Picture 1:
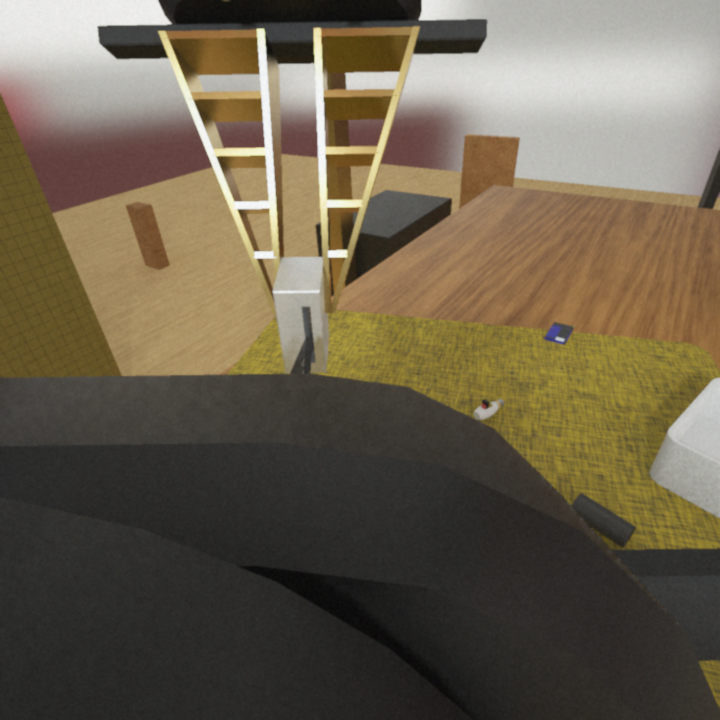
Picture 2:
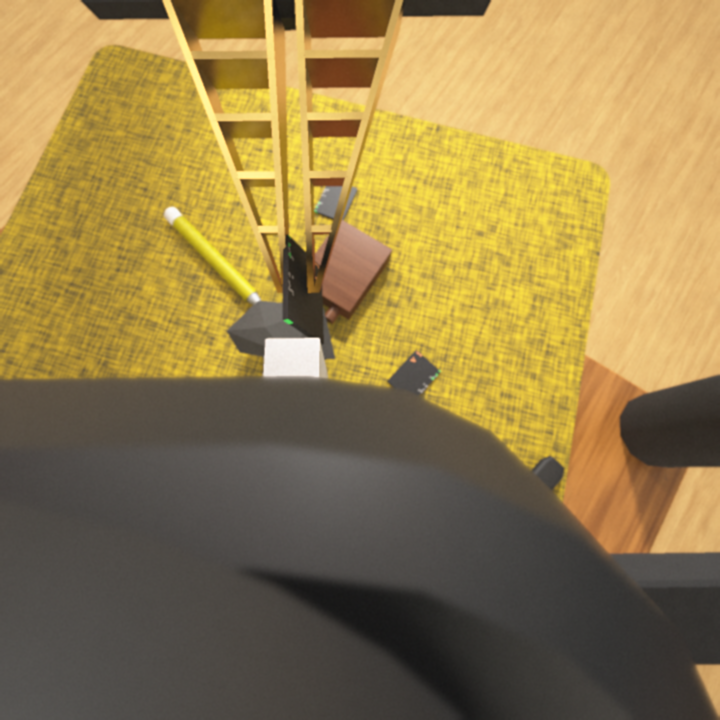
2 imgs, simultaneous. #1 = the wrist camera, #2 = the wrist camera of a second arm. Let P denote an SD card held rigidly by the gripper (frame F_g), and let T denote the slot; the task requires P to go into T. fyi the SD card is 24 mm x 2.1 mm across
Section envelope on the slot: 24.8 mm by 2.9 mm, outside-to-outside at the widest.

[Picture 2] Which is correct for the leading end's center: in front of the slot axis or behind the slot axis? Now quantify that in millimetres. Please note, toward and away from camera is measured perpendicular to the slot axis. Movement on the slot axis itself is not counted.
2.9 mm behind
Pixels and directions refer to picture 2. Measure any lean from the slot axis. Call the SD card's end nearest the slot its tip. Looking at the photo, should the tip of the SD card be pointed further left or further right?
It should be pointed further left.
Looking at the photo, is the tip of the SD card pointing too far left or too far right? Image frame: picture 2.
It's pointing too far right.
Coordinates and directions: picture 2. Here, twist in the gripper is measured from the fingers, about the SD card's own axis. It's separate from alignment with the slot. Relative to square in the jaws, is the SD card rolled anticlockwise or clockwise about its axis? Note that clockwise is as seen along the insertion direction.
clockwise
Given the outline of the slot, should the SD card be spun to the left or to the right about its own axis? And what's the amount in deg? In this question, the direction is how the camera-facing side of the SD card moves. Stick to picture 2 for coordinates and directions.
24 degrees right
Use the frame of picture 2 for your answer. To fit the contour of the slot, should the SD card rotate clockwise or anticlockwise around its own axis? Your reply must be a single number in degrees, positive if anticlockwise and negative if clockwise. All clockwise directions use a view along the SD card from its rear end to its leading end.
+24
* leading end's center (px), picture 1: [297, 362]
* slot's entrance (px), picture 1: [308, 336]
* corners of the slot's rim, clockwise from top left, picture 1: [301, 306], [310, 306], [315, 363], [307, 363]
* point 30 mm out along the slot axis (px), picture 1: [301, 396]
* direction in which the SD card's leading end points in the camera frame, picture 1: [-0.05, -0.66, 0.75]
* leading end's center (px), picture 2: [304, 332]
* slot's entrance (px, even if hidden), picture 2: [292, 358]
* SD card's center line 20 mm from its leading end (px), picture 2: [304, 281]
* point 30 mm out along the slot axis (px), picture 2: [295, 276]
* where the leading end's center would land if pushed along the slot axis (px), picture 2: [303, 362]
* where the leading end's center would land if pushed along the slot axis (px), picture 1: [300, 343]
